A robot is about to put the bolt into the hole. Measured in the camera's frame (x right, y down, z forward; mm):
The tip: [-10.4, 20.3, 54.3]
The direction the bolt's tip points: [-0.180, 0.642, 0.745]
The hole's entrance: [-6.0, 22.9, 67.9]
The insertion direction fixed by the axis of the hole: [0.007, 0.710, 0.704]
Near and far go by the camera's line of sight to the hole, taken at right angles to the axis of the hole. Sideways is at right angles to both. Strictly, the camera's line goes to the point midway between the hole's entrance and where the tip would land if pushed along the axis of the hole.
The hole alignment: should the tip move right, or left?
Right
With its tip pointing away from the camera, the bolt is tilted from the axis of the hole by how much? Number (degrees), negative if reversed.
+8
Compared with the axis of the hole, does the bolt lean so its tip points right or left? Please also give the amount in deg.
Left, 9 degrees
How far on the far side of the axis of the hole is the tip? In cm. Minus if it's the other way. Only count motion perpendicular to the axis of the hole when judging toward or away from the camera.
-0.63
